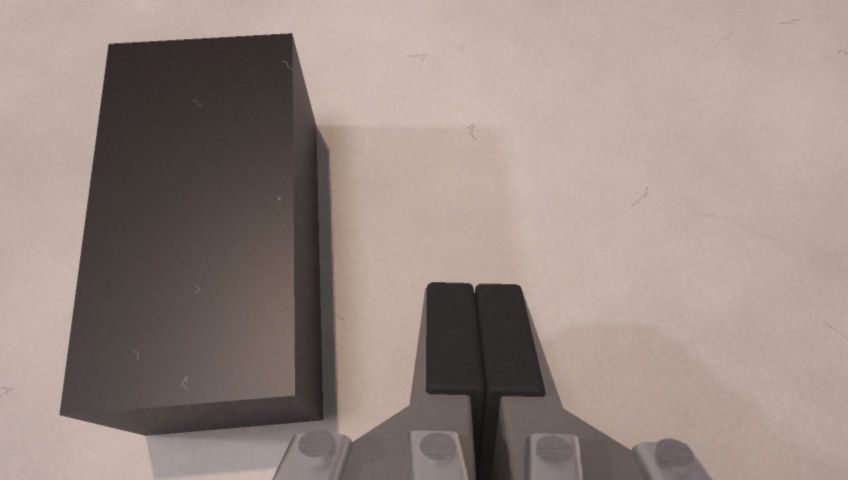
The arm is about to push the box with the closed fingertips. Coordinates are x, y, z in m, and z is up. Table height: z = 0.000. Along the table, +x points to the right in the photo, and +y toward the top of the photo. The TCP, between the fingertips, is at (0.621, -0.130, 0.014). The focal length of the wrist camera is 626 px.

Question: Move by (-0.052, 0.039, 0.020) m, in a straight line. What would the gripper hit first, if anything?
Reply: The box

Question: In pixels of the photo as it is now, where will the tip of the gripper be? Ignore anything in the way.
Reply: (193, 107)

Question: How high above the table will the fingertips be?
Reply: 0.034 m
